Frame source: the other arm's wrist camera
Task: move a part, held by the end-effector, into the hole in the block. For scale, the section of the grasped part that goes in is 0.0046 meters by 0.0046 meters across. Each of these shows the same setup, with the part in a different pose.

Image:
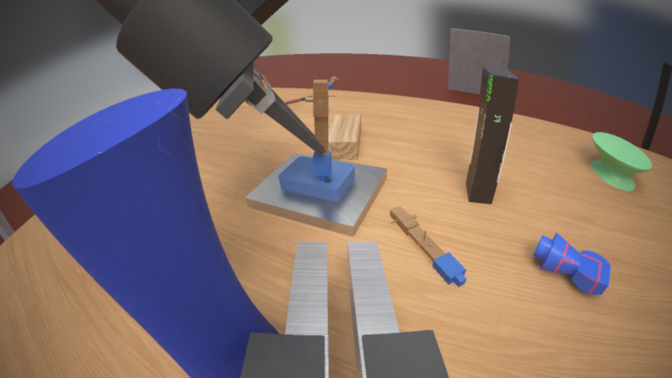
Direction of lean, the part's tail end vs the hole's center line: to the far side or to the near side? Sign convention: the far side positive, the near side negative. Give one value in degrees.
-5.3
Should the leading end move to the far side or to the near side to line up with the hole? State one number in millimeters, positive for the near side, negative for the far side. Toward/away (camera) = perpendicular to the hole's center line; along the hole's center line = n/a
3
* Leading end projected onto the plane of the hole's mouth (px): [322, 179]
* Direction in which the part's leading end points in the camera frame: [0.00, 0.76, 0.64]

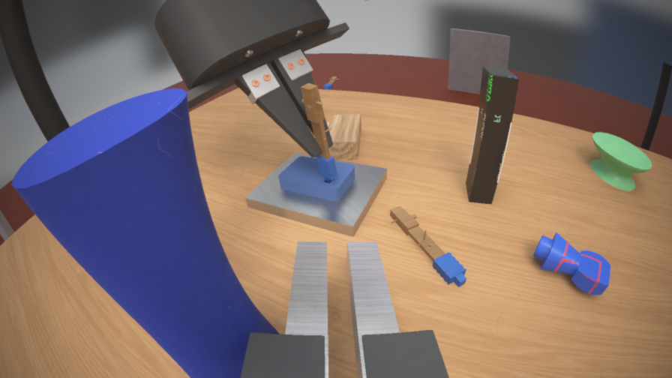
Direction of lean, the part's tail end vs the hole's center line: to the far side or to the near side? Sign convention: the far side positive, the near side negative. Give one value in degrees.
-8.6
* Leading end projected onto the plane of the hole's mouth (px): [330, 180]
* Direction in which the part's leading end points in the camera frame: [0.15, 0.71, 0.69]

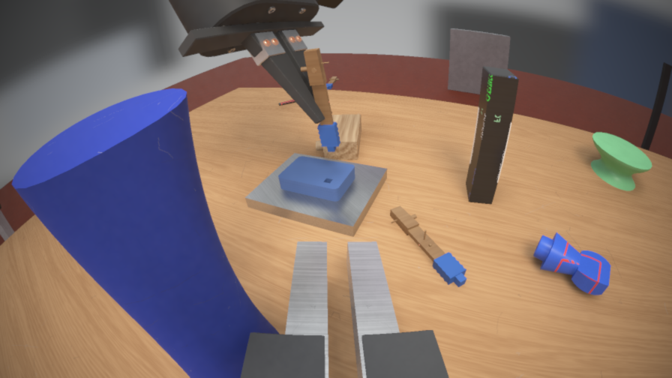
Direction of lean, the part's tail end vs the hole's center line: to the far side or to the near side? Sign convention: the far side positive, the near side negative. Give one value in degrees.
-4.0
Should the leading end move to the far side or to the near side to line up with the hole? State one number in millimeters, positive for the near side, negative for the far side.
9
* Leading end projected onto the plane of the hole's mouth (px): [334, 172]
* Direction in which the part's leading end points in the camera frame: [0.16, 0.76, 0.63]

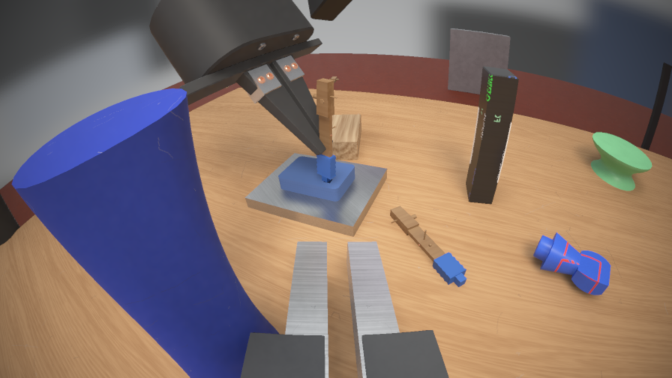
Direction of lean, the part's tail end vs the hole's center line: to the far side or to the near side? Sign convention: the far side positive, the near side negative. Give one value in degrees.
-2.6
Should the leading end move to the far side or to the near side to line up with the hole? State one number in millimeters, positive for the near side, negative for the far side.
0
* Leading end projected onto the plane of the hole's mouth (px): [326, 180]
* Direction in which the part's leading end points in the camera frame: [0.00, 0.79, 0.61]

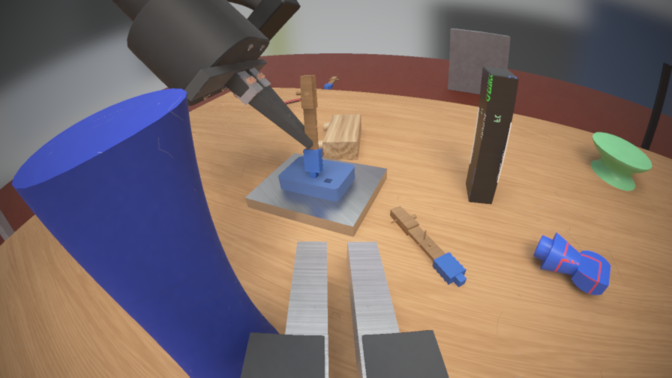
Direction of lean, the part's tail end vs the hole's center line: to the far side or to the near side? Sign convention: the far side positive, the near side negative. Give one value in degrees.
10.0
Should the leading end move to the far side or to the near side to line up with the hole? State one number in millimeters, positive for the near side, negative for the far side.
6
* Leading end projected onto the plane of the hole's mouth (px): [314, 177]
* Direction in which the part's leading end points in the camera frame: [0.04, 0.91, 0.42]

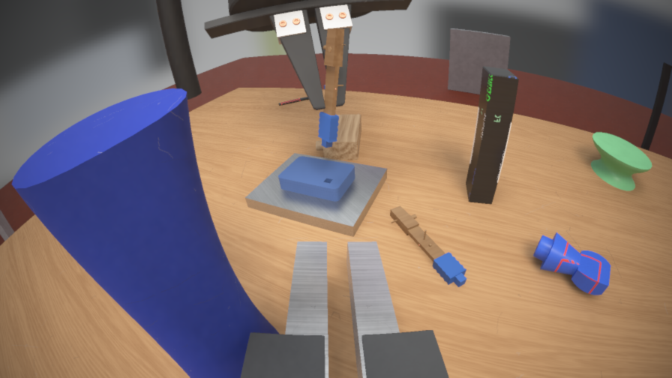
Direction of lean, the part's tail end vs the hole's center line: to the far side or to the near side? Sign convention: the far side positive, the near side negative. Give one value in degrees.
5.7
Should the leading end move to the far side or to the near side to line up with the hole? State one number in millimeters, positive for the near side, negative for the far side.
-8
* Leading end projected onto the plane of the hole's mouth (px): [331, 187]
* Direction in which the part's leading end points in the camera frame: [-0.08, 0.87, 0.48]

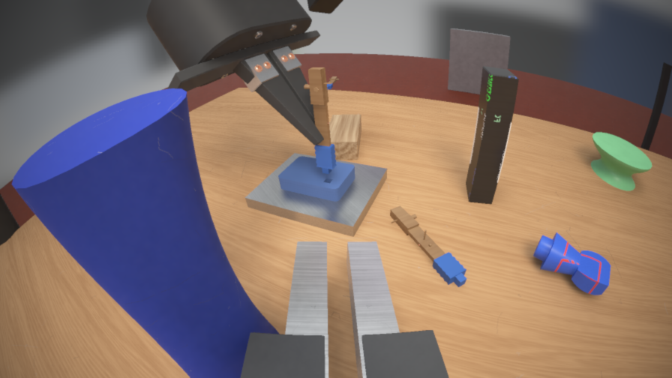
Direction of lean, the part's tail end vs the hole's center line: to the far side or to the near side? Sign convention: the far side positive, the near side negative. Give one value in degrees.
0.0
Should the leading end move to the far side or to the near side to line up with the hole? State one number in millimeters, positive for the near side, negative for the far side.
0
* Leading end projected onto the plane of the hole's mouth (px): [328, 180]
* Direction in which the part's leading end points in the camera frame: [0.07, 0.81, 0.58]

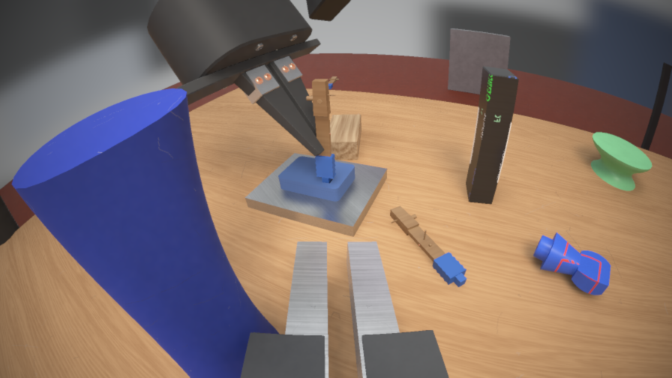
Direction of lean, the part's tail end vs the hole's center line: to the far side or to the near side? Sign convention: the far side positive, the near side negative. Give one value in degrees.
-0.9
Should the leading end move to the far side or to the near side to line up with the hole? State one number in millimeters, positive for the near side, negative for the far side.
-1
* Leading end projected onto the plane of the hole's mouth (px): [326, 181]
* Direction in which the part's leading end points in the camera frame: [0.04, 0.81, 0.59]
